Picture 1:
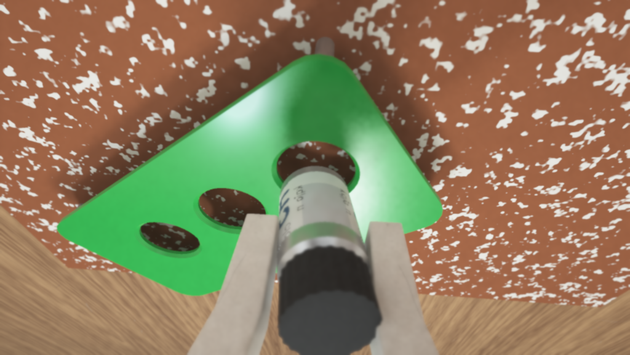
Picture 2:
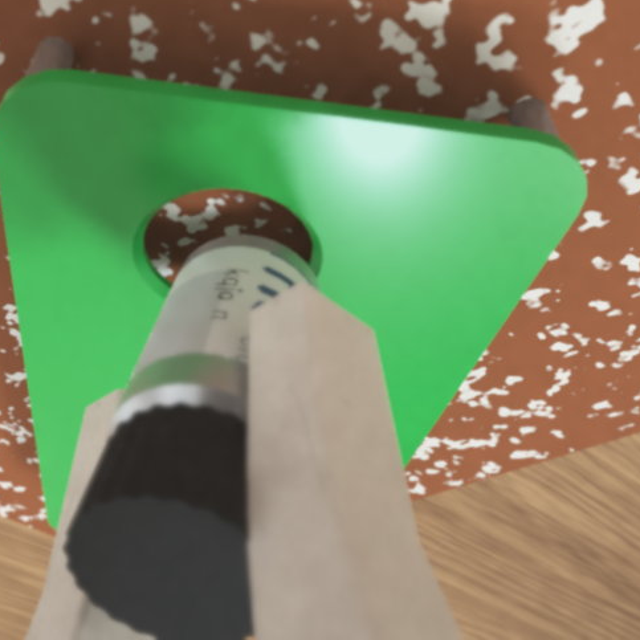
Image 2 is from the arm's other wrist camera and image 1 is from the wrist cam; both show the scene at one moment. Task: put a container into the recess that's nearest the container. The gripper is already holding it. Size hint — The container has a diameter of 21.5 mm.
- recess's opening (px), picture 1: (315, 174)
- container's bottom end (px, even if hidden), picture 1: (313, 192)
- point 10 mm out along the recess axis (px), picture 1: (313, 199)
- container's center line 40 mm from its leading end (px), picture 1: (326, 292)
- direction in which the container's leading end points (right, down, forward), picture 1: [-0.06, -0.50, 0.87]
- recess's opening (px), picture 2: (226, 259)
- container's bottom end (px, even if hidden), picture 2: (249, 292)
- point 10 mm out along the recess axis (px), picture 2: (222, 312)
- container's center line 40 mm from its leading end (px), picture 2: (189, 504)
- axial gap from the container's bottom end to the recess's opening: 3 mm
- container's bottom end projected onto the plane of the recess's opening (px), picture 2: (250, 277)
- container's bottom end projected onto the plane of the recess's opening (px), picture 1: (314, 185)
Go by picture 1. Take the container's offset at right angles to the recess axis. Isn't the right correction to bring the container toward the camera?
Yes
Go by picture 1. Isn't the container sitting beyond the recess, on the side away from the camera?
Yes
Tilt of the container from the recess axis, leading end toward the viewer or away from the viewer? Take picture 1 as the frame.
away
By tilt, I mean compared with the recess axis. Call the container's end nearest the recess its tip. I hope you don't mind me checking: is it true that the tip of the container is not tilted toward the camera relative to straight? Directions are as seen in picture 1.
Yes
